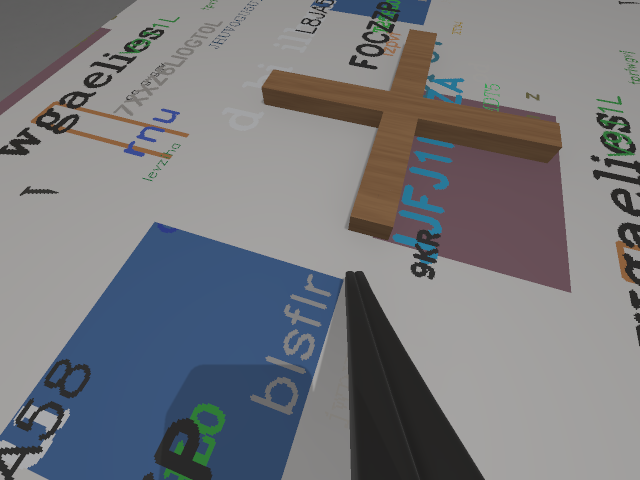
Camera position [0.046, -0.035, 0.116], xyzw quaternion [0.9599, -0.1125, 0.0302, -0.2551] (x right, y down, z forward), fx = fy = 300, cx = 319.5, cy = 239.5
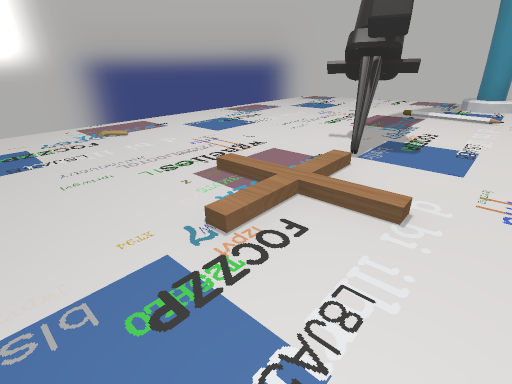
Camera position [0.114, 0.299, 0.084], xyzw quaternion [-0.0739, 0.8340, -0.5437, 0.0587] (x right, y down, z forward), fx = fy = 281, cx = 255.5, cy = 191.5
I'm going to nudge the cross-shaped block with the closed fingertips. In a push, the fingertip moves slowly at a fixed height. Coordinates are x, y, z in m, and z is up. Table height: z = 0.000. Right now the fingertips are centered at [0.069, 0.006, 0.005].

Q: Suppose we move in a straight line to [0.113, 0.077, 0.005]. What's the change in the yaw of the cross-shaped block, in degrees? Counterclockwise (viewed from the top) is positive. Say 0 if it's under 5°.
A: 0

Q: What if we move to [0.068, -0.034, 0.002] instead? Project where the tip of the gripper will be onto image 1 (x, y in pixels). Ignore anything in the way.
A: [384, 390]

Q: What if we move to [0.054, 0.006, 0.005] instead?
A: [316, 288]
